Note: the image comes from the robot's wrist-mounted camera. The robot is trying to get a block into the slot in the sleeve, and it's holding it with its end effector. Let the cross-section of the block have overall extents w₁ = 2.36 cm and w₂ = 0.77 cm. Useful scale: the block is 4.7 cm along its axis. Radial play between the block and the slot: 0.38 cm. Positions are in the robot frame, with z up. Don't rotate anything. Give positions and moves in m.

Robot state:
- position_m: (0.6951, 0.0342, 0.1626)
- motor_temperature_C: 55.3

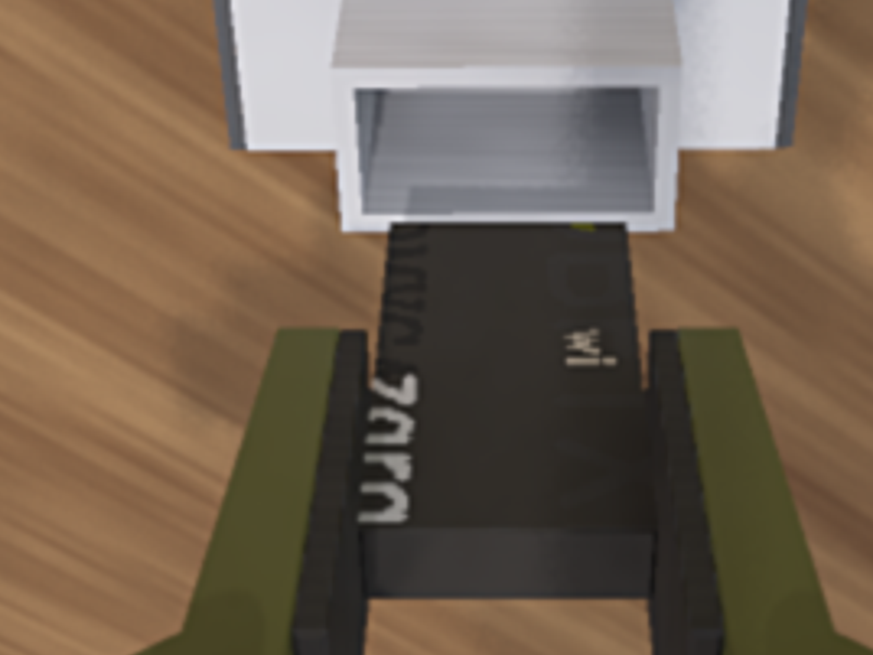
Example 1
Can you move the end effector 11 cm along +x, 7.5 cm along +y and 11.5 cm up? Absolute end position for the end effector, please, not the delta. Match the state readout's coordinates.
(0.8051, 0.1092, 0.2776)
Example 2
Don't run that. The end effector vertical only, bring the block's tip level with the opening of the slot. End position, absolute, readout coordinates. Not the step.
(0.6951, 0.0342, 0.1502)
